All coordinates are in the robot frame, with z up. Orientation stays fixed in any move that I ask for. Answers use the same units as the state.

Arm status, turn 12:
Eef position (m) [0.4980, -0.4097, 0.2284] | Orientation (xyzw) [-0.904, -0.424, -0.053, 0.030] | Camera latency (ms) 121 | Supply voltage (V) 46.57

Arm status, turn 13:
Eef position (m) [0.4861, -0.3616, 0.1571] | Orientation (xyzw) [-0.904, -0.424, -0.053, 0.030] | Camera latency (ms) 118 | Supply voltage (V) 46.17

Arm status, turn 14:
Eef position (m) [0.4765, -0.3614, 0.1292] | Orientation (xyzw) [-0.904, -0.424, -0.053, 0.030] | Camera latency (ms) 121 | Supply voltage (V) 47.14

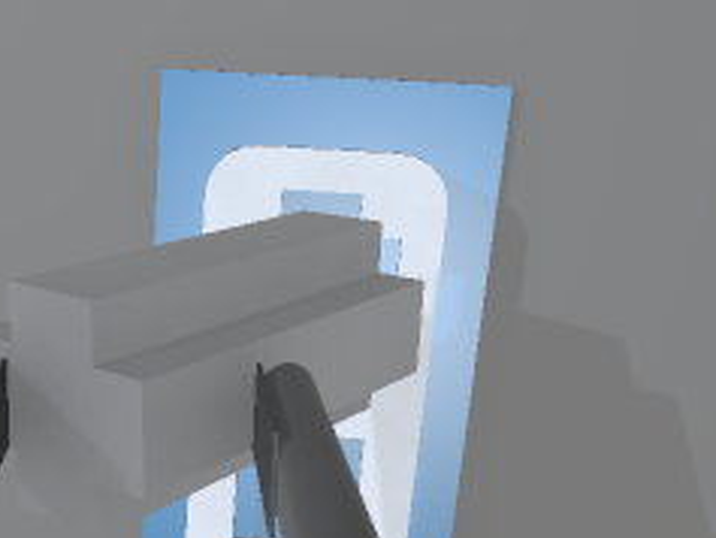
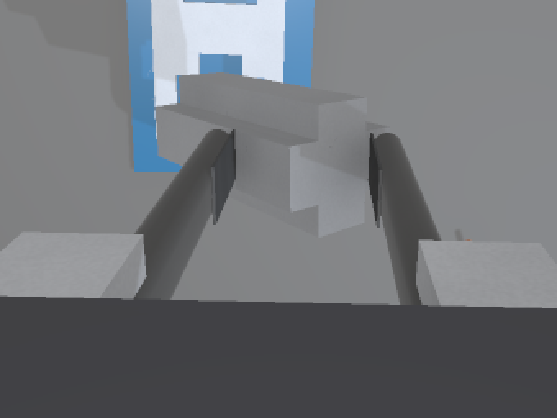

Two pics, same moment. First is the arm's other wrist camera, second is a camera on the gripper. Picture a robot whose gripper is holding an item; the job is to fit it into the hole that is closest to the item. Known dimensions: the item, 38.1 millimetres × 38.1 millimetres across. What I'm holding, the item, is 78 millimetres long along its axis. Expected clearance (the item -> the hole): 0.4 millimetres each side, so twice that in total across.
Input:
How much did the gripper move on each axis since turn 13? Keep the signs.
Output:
[-0.0096, 0.0002, -0.0279]
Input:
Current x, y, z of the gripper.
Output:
[0.4765, -0.3614, 0.1292]
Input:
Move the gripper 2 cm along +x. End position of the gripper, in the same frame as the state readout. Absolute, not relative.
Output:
[0.4965, -0.3614, 0.1292]
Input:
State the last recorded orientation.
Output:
[-0.904, -0.424, -0.053, 0.030]
